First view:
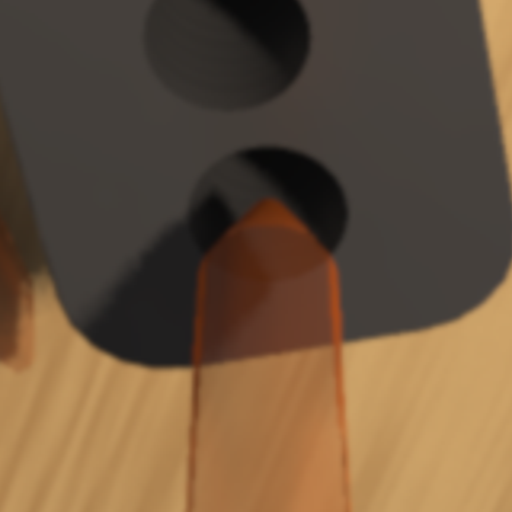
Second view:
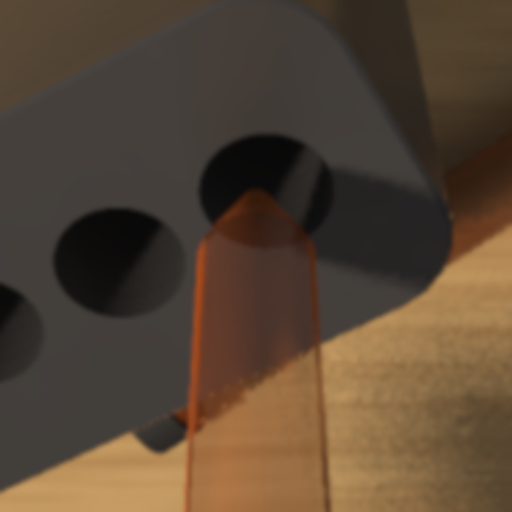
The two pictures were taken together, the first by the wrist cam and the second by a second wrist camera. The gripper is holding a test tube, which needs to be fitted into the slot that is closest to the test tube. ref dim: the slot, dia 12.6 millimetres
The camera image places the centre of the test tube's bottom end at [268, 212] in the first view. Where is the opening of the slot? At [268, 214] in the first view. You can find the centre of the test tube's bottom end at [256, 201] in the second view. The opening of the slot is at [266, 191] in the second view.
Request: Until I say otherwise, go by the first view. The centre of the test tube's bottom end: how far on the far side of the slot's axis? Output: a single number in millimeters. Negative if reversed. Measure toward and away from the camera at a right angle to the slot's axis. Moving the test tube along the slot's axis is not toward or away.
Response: -1.0
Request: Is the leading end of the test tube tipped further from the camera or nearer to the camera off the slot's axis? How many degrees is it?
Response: 0 degrees
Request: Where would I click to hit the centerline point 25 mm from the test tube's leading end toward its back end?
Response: [268, 430]
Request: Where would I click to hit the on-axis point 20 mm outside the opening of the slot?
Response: [268, 381]
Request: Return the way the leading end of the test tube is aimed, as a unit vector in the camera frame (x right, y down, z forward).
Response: [-0.01, -0.40, 0.92]
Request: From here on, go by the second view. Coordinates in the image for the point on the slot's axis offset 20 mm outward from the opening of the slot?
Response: [268, 330]
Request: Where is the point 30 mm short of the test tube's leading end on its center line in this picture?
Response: [257, 429]
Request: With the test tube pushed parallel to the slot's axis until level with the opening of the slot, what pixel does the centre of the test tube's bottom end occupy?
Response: [256, 194]
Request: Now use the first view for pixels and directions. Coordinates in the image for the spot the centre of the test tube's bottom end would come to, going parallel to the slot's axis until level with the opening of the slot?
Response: [268, 204]
